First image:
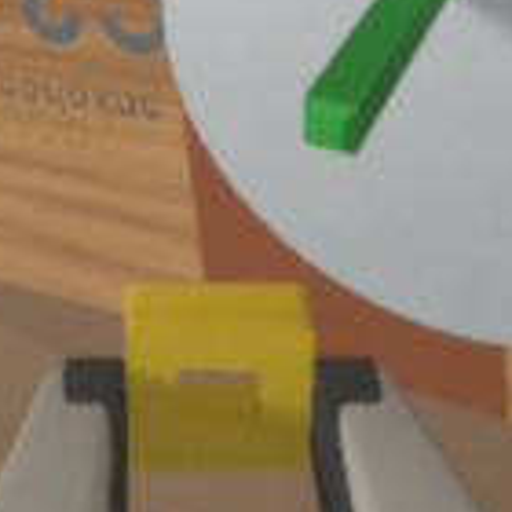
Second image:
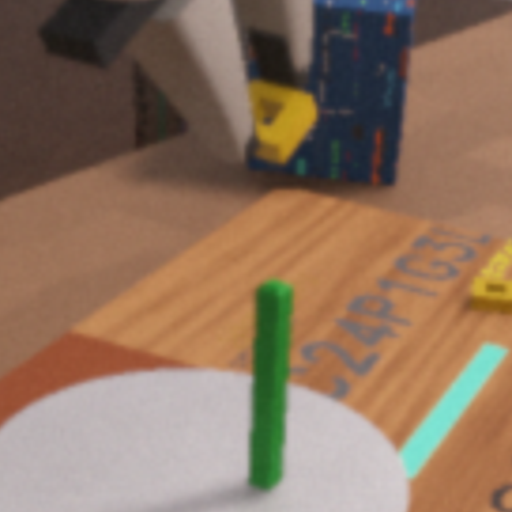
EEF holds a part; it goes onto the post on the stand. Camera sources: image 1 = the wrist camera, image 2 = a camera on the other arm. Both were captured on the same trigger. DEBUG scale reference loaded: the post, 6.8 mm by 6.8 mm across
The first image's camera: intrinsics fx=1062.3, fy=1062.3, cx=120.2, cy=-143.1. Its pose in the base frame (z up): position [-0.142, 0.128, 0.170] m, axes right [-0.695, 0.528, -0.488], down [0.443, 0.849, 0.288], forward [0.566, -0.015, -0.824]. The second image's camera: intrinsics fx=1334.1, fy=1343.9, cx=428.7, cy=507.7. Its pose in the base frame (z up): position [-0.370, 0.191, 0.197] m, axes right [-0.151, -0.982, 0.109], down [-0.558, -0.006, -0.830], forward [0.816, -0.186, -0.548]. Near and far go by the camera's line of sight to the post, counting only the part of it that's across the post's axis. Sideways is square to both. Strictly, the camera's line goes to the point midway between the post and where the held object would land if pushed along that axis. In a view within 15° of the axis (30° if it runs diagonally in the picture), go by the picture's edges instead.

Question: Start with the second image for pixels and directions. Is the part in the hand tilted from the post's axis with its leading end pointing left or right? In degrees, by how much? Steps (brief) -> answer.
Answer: Leading end at (270, 131)
10 mm back along its center line: (260, 96)
If it were straight, that would be at (272, 87)
The difference has a component of 11.6 px left
At about 4.58 px/mm, that's 11.6 / 4.58 = 2.5 mm
Its rear end leans asin(2.5 / 10) = 14° that way, so its leading end points right
Final answer: Right, 14°
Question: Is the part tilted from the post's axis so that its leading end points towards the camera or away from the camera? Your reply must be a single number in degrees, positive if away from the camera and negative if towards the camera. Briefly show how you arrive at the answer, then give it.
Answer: If it were straight, the part would be seen about 72° from end-on
It's seen about 49° from end-on
Its rear end leans 72 - 49 = 23° towards the camera, so its leading end points away from the camera
Final answer: +23
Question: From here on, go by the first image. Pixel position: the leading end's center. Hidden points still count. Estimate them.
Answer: (214, 351)
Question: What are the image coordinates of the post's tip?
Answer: (326, 131)
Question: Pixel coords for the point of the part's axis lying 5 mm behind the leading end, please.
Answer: (218, 394)
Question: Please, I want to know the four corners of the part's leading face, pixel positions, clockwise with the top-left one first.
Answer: (126, 281), (304, 281), (298, 418), (129, 418)
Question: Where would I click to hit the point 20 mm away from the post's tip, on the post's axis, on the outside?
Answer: (264, 225)
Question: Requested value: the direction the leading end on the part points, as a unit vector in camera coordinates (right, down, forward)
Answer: [0.02, -0.33, 0.95]
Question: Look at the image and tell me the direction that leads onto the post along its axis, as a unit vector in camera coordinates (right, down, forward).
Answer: [0.49, -0.29, 0.82]
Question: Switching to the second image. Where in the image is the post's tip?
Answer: (275, 282)
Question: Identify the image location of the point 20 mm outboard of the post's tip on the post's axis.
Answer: (278, 202)
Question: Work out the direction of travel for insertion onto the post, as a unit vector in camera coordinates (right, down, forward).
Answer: [-0.11, 0.83, 0.55]
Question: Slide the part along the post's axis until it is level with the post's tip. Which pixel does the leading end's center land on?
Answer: (264, 282)
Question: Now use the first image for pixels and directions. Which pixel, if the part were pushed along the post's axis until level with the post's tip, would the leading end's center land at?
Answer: (339, 149)
